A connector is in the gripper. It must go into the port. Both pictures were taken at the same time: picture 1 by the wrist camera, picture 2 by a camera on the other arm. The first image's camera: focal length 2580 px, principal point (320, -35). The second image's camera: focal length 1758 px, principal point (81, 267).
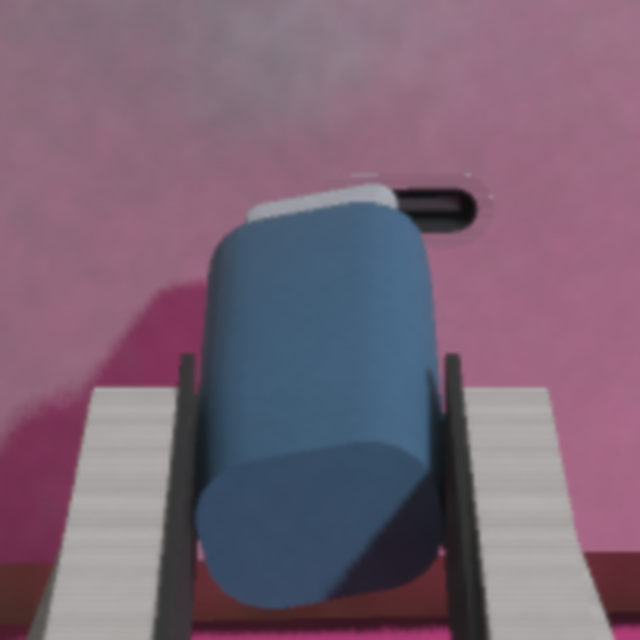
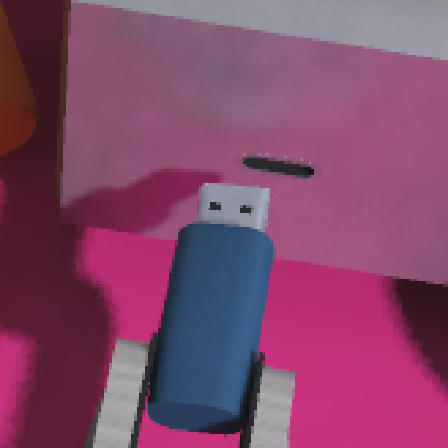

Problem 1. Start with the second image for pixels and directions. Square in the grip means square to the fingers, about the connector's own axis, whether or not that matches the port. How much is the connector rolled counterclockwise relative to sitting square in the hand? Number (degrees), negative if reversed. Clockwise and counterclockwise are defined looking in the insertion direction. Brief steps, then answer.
Across its tip, its midline runs from (202, 186) to (271, 192)
Square in the fingers, that would run from (202, 182) to (270, 196)
So it's rolled about 11° counterclockwise
=> 11
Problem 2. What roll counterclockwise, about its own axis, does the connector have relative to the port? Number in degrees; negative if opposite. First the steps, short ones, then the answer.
Across its tip, its midline runs from (202, 186) to (271, 192)
Matched to the port, that would run from (202, 182) to (270, 196)
So it's rolled about 11° counterclockwise
=> 11
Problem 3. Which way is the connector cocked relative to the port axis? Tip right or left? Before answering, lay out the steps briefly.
Tip at (236, 189)
20 mm back along its center line: (208, 340)
If it were straight, that would be at (214, 341)
The difference has a component of 5.9 px left
At about 8.93 px/mm, that's 5.9 / 8.93 = 0.7 mm
Its rear end leans asin(0.7 / 20) = 2° that way, so its tip points right
=> Right
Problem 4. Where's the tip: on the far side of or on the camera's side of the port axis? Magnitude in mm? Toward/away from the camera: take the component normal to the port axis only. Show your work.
The second image: tip at (236, 189), port at (278, 166)
The first image: tip at (320, 212), port at (401, 210)
Let g be the gap along the axis, d the offset away from the second image's camera, and s the offset to the right in the second image
s ≈ -4.6 mm
In the second image it looks 3.2 mm out along the axis: 0.86 g + 0.52 d + 0.01 s = 3.2
In the first image it looks -0.5 mm out along the axis: 0.45 g + 0.89 d + 0.07 s = -0.5
Solving: g = 5.6 mm, d = -3.0 mm
=> Camera's side, 3.0 mm
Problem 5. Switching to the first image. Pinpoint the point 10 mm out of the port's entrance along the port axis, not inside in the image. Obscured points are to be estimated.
(413, 296)
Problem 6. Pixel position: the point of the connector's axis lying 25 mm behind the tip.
(320, 467)
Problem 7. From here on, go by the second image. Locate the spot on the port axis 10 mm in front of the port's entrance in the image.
(269, 239)
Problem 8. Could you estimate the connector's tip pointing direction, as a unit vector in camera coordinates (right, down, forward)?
[0.20, -0.87, 0.45]
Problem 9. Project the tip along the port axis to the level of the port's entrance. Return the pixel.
(242, 148)
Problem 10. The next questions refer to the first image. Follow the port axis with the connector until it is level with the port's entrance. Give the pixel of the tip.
(317, 166)
